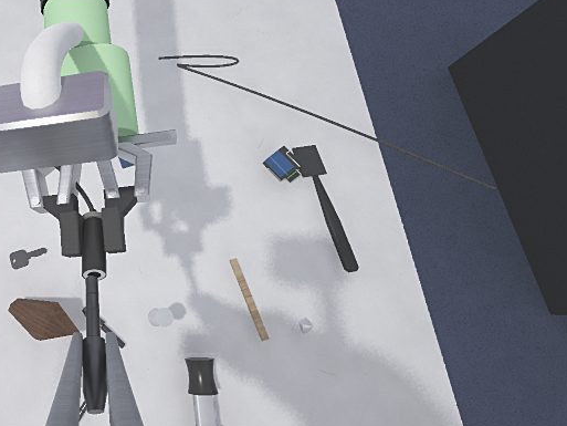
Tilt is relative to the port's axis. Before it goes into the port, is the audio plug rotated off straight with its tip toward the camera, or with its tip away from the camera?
It's rotated with its tip away from the camera.

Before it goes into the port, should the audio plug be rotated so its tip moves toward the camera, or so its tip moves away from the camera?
It should be rotated so its tip moves toward the camera.

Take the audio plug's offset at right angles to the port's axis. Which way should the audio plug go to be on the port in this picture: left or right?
right

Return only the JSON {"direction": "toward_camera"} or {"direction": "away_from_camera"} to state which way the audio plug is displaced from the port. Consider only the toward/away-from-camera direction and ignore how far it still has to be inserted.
{"direction": "toward_camera"}

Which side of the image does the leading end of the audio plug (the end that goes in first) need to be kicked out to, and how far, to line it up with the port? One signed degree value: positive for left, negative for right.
-1.6°

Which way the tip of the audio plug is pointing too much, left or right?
It points too much to the left.

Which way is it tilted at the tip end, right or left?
left
